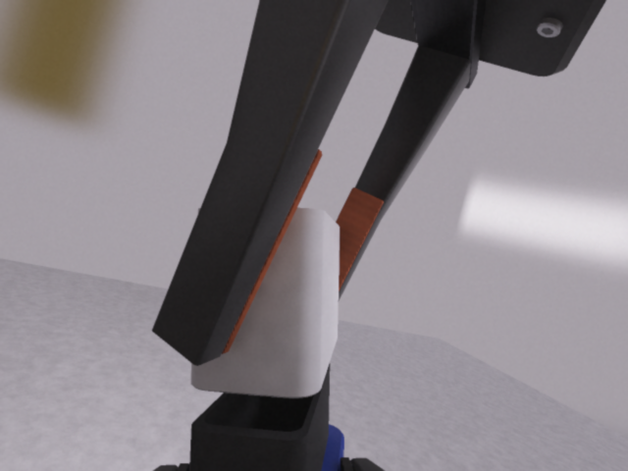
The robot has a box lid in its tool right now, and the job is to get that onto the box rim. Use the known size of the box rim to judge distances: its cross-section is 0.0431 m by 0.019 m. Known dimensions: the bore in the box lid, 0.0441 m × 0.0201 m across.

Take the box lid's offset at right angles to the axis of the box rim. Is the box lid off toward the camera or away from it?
away

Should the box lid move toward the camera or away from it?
toward
